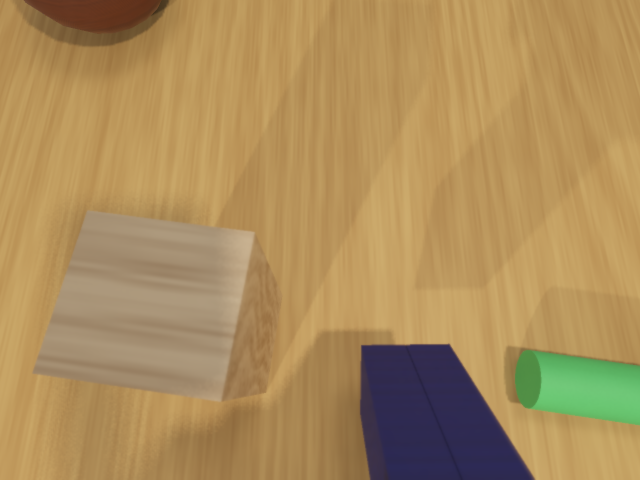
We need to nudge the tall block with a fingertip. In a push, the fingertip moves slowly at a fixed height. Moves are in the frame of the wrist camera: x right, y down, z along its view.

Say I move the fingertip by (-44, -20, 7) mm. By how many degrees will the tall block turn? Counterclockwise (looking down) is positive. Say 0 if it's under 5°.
8

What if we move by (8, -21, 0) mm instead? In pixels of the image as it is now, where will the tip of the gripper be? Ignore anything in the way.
(430, 300)

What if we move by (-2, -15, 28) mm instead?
(380, 306)

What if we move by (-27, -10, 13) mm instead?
(307, 331)

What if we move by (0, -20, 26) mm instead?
(387, 292)

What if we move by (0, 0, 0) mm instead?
(403, 375)
